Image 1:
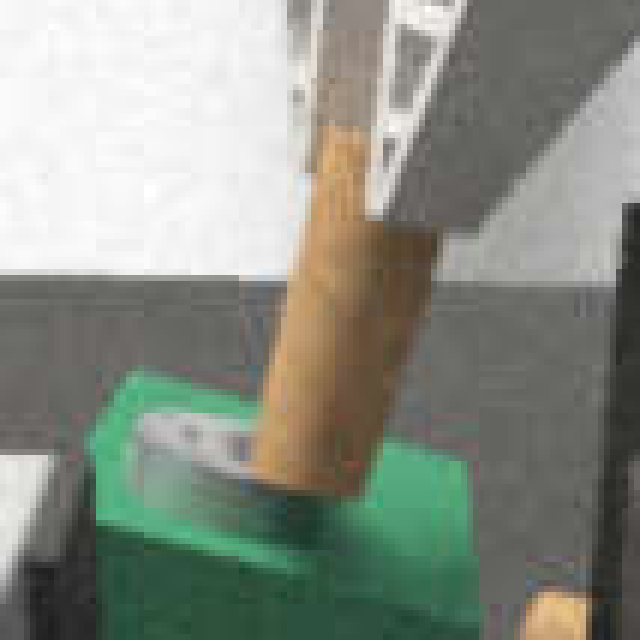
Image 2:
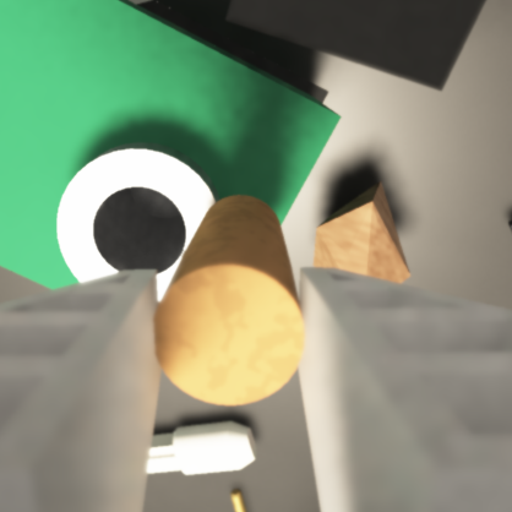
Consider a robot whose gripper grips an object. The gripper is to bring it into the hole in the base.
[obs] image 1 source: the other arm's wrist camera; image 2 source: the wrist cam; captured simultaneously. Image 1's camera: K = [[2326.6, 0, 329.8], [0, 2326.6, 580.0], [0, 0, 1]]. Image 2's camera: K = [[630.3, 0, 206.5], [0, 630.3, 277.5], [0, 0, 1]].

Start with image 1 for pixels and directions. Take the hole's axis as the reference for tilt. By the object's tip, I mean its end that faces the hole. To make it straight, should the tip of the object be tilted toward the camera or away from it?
The tip should be tilted 2.4° away from the camera.

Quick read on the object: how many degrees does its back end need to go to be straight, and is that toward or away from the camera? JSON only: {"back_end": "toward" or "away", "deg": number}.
{"back_end": "toward", "deg": 2.4}

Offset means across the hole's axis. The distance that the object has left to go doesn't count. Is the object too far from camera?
No

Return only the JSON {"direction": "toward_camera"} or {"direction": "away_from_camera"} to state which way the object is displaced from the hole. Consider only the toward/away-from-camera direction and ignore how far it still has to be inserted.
{"direction": "toward_camera"}

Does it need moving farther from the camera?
Yes.

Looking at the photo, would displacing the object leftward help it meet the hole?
Yes

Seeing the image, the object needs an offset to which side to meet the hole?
The left

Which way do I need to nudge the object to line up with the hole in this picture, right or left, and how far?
Left, 8.6 mm
